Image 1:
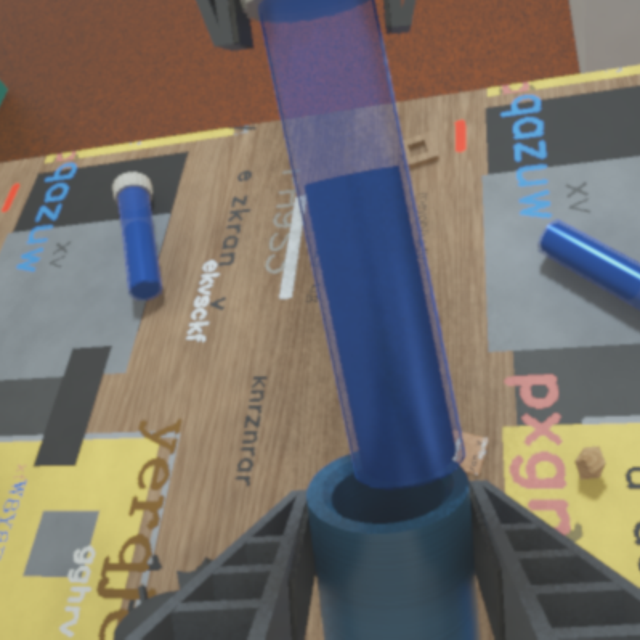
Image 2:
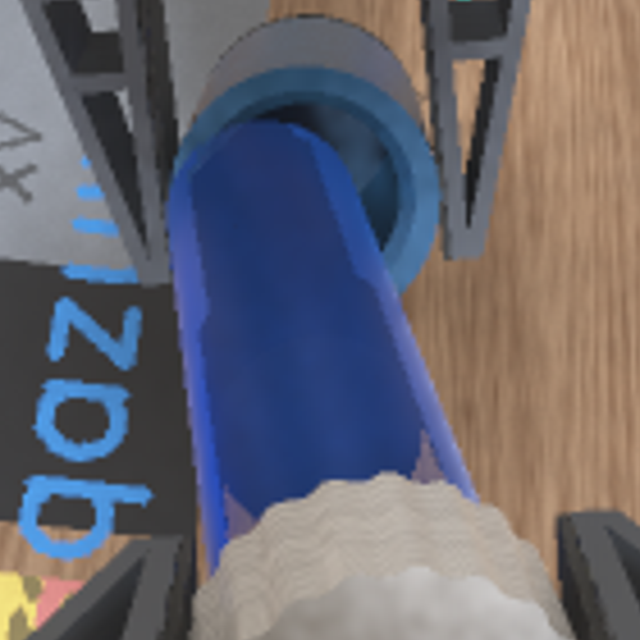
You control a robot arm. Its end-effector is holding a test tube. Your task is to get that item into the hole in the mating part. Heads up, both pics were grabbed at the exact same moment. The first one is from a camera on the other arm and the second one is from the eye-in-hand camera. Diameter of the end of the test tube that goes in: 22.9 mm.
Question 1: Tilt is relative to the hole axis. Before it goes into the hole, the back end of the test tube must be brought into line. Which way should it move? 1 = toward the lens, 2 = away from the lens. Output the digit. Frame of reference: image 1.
1
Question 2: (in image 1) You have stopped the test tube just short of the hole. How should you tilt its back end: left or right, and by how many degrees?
Right, 6°
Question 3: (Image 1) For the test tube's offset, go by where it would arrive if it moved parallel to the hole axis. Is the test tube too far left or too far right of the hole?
right
